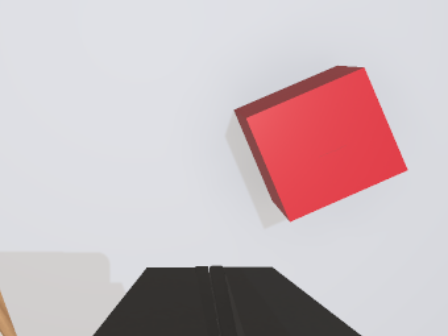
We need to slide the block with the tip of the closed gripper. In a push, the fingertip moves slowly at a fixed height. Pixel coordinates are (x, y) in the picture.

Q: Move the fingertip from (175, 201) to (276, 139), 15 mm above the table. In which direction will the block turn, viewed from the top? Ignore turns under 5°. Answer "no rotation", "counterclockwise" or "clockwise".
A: clockwise

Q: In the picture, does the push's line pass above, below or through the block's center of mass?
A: Above it

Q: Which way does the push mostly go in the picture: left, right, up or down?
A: right
